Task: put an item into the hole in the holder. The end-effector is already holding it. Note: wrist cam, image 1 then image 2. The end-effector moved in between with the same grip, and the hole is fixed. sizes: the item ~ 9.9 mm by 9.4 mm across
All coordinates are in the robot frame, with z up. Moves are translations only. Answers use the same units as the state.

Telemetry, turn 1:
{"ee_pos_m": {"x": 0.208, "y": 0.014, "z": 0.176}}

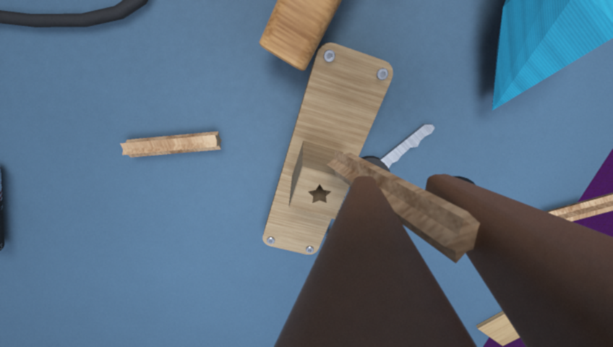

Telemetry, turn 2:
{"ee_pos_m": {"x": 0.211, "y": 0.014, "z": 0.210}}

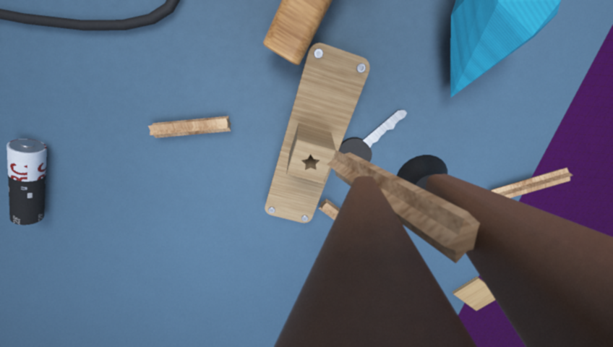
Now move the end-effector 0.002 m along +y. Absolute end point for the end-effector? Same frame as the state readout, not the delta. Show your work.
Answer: Now at {"x": 0.211, "y": 0.014, "z": 0.210}
Move by {"x": 0.000, "y": 0.002, "z": 0.000}
x: 0.211 + 0.000 = 0.211
y: 0.014 + 0.002 = 0.016
z: 0.210 + 0.000 = 0.210
So: {"x": 0.211, "y": 0.016, "z": 0.210}
